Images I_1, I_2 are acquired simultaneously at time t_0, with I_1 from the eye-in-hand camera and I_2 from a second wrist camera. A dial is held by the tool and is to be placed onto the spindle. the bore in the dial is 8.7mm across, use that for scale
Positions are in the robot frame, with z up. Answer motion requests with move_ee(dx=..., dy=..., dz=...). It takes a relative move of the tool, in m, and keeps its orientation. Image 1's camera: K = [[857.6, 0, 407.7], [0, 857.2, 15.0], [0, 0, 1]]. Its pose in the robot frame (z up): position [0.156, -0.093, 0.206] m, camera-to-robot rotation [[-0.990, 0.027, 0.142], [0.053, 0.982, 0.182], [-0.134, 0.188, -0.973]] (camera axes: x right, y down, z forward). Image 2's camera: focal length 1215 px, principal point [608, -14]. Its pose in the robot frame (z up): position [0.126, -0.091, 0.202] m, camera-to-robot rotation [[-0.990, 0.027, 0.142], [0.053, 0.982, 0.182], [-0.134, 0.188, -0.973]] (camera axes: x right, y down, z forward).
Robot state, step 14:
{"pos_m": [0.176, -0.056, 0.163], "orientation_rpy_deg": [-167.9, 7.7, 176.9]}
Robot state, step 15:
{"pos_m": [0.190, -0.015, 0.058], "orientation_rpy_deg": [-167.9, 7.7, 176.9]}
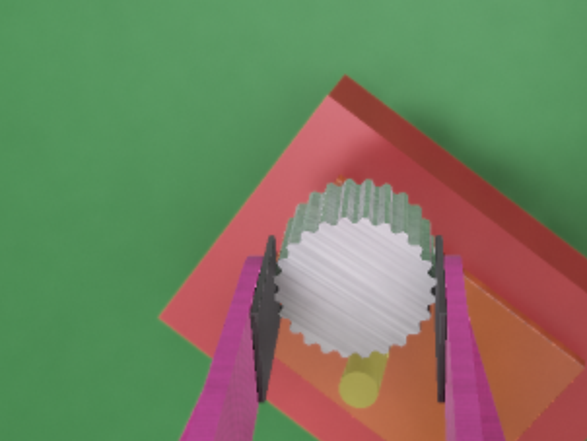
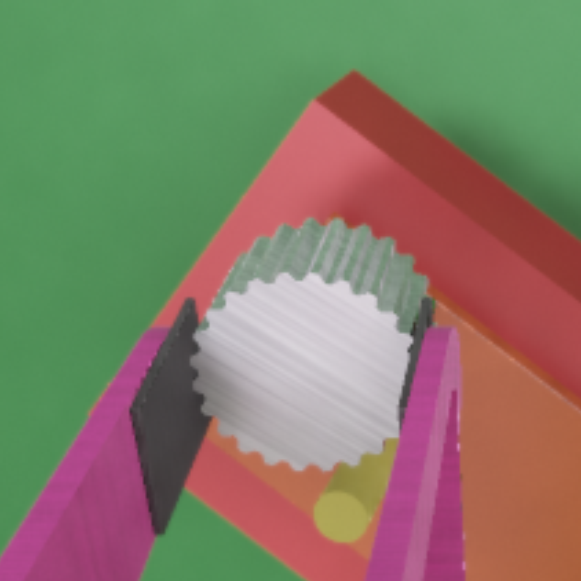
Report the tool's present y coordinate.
-0.015
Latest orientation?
[-167.9, 7.7, 176.9]
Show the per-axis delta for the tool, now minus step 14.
[0.014, 0.041, -0.105]
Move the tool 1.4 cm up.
move_ee(dx=0.000, dy=0.000, dz=0.014)
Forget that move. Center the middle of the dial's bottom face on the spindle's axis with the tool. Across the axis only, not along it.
move_ee(dx=0.003, dy=0.034, dz=0.000)
